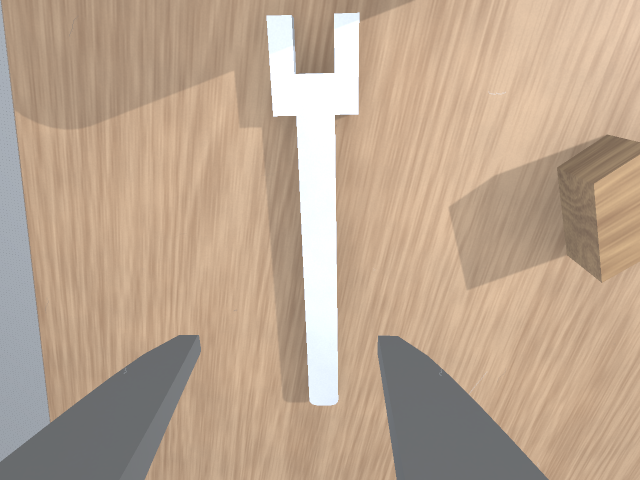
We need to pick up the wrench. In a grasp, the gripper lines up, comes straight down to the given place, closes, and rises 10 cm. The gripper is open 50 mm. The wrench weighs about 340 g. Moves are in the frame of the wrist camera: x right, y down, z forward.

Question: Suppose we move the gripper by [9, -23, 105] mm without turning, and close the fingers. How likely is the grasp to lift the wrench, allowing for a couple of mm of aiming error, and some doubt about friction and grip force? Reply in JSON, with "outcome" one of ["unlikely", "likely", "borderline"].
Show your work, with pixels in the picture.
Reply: Open fingertips: [273, 250] and [367, 249]
Their height above the table: 2 mm
Way in: clear.
The fingers overlap it by 8 mm from their tips.
Width at the pads: 17 mm
Once gripped, the pads press on it head-on.
Weight: about 340 g
Center of mass: [319, 225], 15 mm horizontally from the middle of where it's gripped
The pads can hold that.
Answer: {"outcome": "likely"}

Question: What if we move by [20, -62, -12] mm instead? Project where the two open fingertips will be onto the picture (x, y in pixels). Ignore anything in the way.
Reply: [264, 110] and [463, 107]

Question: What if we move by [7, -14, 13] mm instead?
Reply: [233, 285] and [393, 285]

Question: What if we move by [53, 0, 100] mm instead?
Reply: [356, 294] and [452, 294]

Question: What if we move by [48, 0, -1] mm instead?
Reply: [368, 343] and [550, 343]

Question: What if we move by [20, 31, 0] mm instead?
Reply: [271, 452] and [450, 454]

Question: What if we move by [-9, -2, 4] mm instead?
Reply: [173, 333] and [345, 334]
